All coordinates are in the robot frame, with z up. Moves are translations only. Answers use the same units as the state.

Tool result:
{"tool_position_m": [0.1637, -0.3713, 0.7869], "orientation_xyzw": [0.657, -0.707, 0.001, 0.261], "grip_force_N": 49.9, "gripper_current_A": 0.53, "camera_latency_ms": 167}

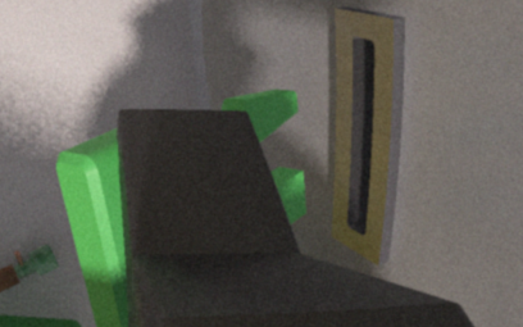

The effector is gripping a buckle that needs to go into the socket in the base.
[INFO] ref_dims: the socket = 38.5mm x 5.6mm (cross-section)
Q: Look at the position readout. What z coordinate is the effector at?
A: 0.7869 m
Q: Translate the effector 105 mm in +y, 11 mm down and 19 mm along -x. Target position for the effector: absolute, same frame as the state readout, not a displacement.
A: [0.1447, -0.2663, 0.7759]
